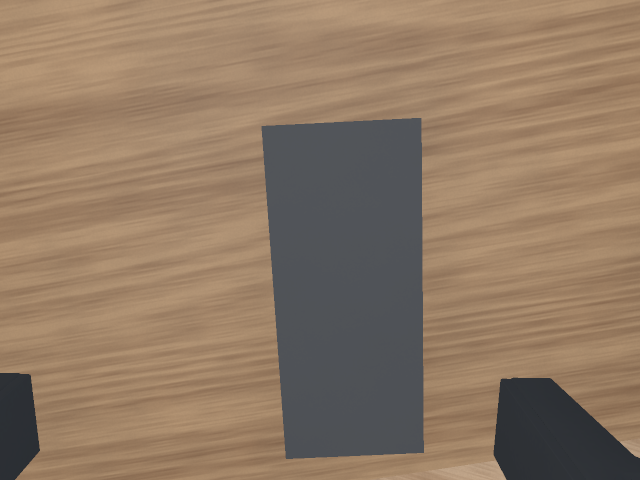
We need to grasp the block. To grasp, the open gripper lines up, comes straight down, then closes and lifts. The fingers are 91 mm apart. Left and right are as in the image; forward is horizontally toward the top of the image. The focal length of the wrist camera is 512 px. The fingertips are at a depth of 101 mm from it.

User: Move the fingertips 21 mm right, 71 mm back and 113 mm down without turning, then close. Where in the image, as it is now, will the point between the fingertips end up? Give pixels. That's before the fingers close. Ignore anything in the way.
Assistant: [344, 417]

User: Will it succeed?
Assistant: Yes

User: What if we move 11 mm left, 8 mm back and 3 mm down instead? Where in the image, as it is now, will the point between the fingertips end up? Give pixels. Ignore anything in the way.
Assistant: [215, 444]
